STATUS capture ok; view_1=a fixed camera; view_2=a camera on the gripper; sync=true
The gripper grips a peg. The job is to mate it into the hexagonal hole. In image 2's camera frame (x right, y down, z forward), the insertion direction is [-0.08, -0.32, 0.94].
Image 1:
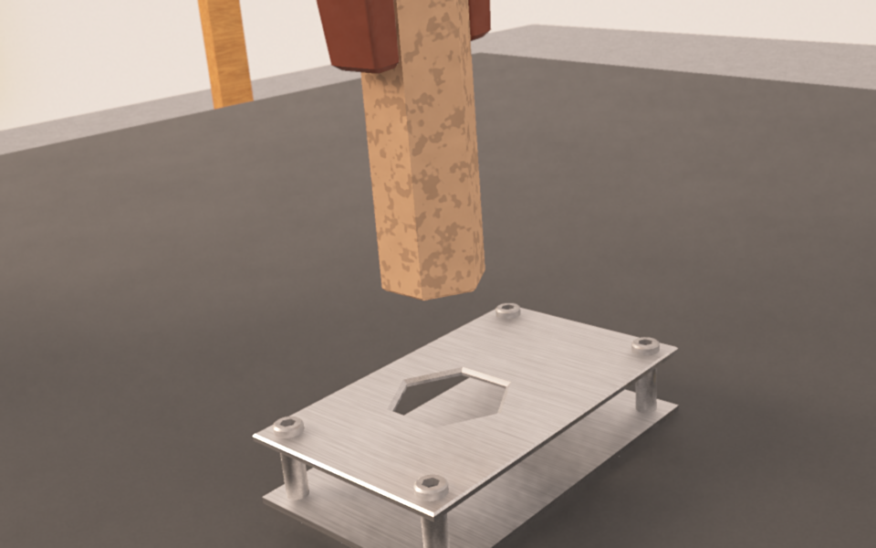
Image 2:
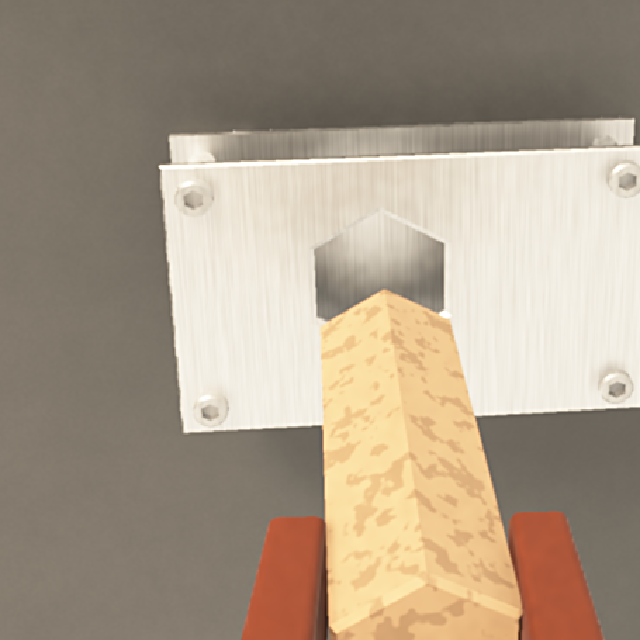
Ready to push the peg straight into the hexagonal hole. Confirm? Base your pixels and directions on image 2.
Yes. It's lined up and straight, so push it straight in.
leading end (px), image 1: (434, 281)
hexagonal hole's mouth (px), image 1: (450, 395)
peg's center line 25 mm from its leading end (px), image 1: (425, 167)
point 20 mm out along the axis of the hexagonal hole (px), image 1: (443, 312)
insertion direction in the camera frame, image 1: [0.08, 0.94, 0.34]
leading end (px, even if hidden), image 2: (385, 354)
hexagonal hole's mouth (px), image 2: (380, 282)
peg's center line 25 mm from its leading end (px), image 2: (398, 447)
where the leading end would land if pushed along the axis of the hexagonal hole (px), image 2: (376, 277)
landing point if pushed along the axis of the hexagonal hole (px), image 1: (444, 395)
